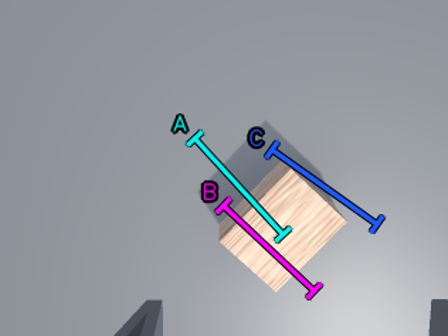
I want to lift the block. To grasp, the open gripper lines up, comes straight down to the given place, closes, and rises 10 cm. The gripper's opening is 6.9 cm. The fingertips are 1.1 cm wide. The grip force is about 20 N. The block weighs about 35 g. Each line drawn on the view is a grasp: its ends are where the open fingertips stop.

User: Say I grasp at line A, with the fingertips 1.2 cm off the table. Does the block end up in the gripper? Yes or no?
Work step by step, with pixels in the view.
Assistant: Open fingertips: (194, 138) and (283, 234)
Way in: a finger hits the block at (283, 257).
Answer: No
